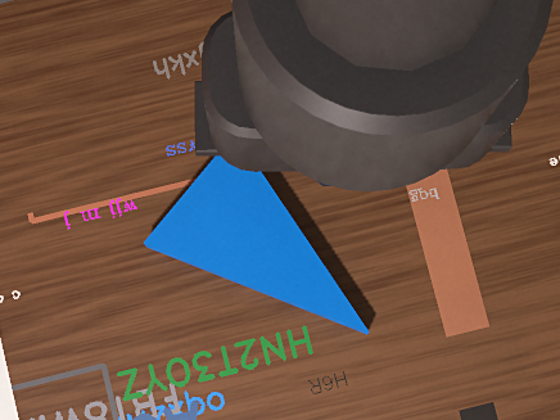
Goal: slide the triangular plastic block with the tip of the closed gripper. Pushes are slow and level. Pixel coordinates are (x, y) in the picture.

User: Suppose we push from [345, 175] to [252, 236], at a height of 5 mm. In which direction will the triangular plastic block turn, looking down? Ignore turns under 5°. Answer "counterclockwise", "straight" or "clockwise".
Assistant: straight
